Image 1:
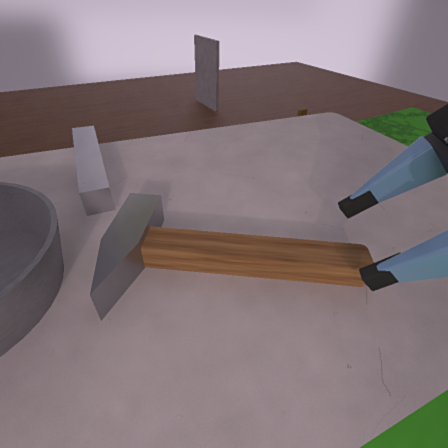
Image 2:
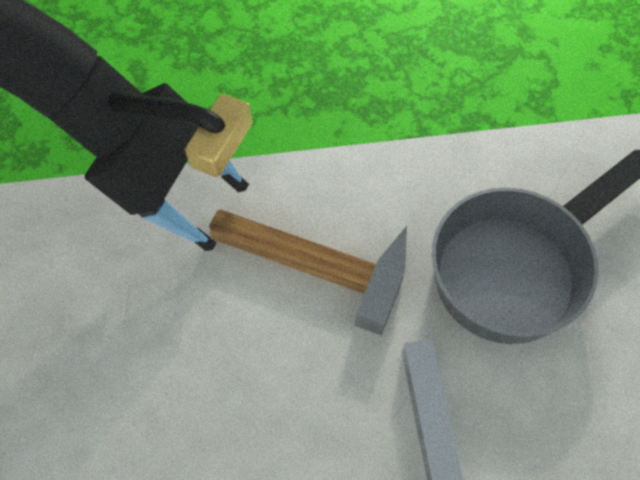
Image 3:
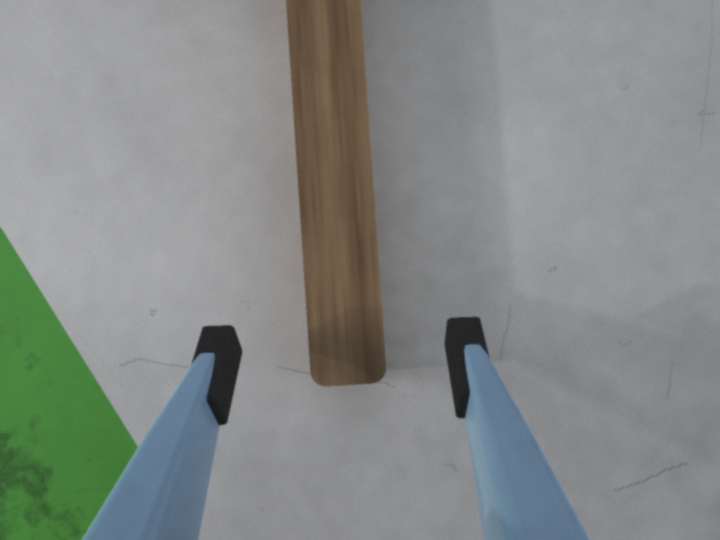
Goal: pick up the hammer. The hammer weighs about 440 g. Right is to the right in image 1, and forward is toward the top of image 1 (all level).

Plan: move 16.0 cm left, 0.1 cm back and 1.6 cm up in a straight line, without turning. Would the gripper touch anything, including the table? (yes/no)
no
